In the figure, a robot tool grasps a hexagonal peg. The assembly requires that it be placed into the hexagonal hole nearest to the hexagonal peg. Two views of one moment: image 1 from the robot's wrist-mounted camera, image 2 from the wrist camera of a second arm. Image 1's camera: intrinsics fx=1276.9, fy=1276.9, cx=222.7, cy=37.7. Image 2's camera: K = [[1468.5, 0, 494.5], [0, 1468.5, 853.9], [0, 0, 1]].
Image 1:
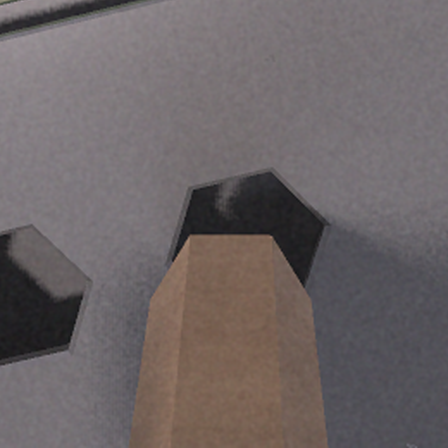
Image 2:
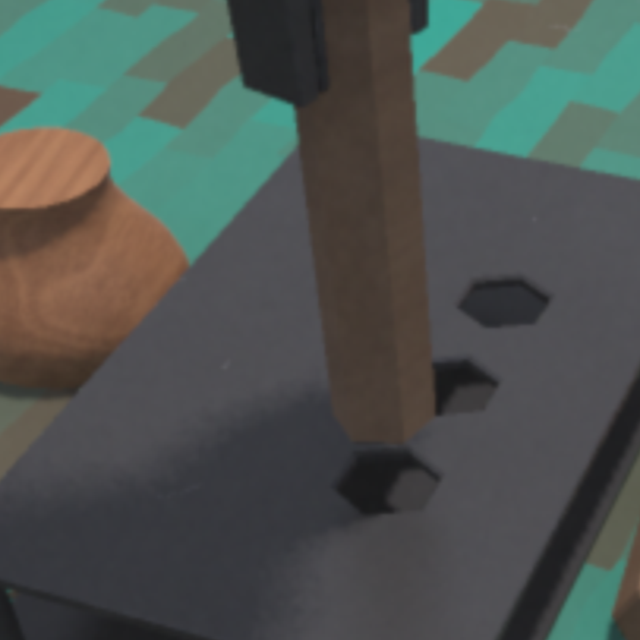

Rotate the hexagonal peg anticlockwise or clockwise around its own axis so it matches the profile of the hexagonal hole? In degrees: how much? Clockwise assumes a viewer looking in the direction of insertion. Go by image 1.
anticlockwise, 14°

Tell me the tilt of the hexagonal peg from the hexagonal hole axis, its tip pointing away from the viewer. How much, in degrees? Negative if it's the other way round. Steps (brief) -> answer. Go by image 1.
Tip at x=230, y=295
20 mm back along its center line: x=229, y=391
If it were straight, that would be at x=232, y=384
The difference has a component of 7.3 px away from the viewer
At about 9.58 px/mm, that's 7.3 / 9.58 = 0.8 mm
Its rear end leans asin(0.8 / 20) = 2° that way, so its tip points toward the viewer
Answer: -2

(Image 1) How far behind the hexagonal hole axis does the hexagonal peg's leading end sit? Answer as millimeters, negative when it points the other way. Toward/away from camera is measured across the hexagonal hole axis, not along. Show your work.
Image 1: tip at x=230, y=295, hexagonal hole at x=248, y=245
Image 2: tip at x=384, y=419, hexagonal hole at x=387, y=480
Let g be the gap along the axis, d the offset away from image 1's camera, and s the offset to the right in image 1
s ≈ -2.2 mm
In image 1 it looks 5.3 mm out along the axis: 0.38 g + 0.92 d + 0.02 s = 5.3
In image 2 it looks 9.9 mm out along the axis: 0.78 g + 0.39 d - 0.5 s = 9.9
Solving: g = 10.6 mm, d = 1.4 mm
Answer: +1.4
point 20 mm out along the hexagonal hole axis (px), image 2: x=380, y=382
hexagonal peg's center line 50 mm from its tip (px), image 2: x=355, y=122
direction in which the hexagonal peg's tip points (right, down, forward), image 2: [0.02, 0.62, 0.78]
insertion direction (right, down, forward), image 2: [0.00, 0.60, 0.80]
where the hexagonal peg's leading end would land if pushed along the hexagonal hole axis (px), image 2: x=388, y=470
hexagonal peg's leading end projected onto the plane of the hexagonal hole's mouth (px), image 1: x=230, y=257
